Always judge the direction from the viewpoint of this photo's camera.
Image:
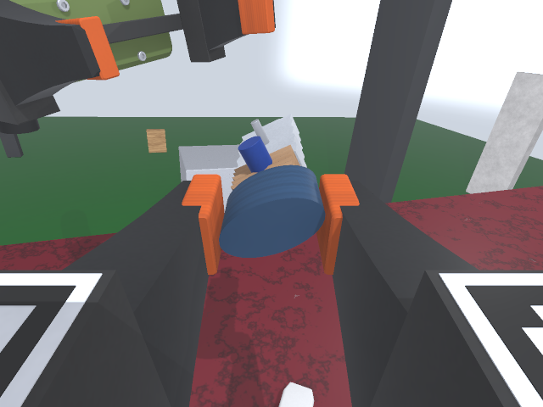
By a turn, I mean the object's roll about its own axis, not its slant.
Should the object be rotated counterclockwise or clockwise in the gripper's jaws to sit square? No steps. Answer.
Clockwise
